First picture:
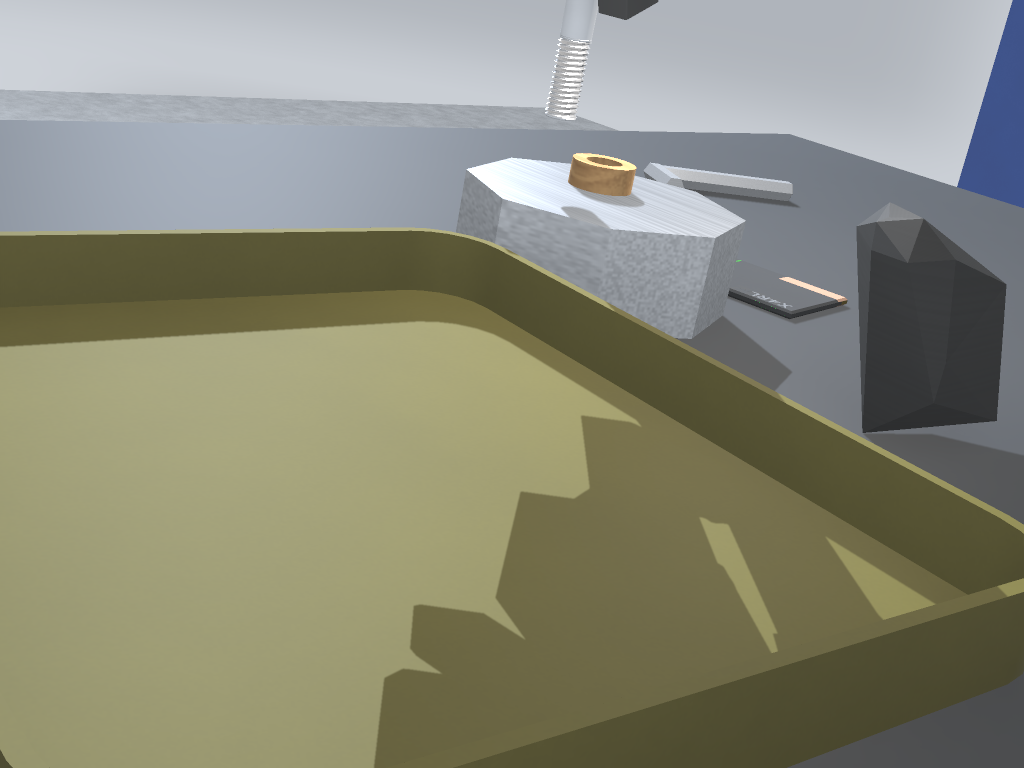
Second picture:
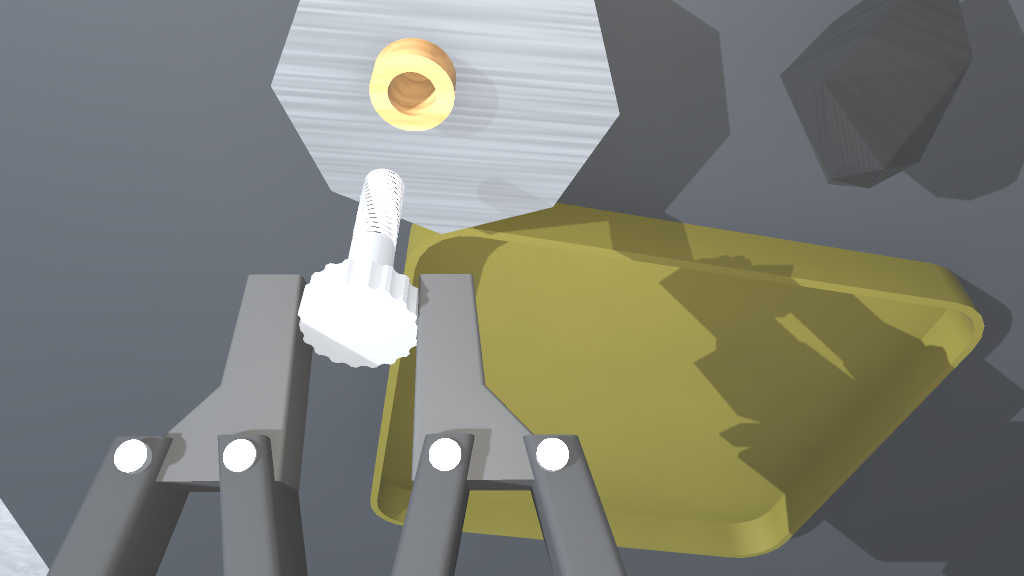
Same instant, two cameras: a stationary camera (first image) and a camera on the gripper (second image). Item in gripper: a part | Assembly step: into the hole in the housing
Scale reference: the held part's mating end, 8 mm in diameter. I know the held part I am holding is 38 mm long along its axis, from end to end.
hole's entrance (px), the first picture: (604, 161)
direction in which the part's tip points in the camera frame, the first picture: [-0.18, 0.92, 0.35]
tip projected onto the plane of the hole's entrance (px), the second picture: (389, 155)
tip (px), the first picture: (560, 117)
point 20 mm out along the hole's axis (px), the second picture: (402, 153)
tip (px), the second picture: (384, 184)
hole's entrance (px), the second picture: (412, 94)
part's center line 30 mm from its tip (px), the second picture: (365, 292)
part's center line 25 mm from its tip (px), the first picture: (580, 13)
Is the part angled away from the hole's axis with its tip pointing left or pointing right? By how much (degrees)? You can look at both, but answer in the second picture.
0°
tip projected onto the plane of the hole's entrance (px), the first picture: (552, 157)
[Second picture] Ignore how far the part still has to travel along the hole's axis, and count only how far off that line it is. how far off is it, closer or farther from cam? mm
farther, 14.8 mm
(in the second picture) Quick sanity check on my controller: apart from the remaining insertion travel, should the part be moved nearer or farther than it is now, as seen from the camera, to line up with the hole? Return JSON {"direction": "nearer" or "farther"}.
{"direction": "nearer"}
